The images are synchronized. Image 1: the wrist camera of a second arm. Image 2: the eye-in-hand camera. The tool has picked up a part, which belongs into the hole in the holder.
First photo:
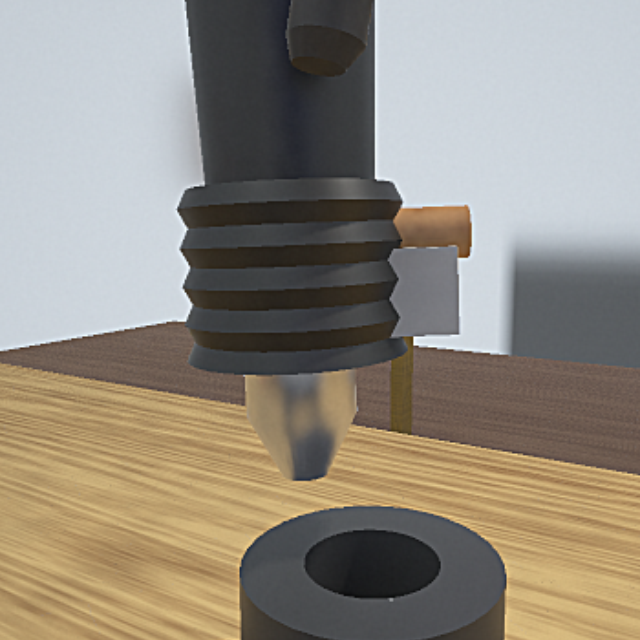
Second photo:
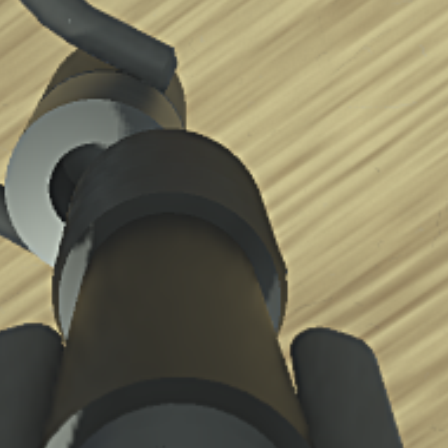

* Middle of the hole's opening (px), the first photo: [372, 560]
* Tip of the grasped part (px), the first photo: [305, 472]
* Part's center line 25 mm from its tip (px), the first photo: [294, 263]
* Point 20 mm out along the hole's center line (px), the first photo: [373, 380]
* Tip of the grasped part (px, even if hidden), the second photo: [165, 184]
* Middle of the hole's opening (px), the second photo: [96, 189]
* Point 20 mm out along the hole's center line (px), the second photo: [82, 252]
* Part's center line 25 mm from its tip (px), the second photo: [168, 264]
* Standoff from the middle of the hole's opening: 6.8 mm
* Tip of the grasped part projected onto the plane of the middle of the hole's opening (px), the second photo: [166, 166]
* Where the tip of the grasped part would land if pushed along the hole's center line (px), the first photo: [305, 526]

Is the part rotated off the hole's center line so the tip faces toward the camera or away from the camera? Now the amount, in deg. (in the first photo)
1° toward

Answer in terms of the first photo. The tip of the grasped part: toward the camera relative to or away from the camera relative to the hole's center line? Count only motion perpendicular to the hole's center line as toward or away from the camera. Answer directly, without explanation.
Away

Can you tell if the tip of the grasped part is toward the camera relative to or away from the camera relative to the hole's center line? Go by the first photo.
Away

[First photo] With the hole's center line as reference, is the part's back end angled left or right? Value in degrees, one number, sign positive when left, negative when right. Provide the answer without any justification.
3

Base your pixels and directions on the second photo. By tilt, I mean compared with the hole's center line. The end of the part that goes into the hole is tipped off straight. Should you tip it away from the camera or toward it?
toward

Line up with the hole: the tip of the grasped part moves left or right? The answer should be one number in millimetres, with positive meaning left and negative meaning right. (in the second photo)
10.1
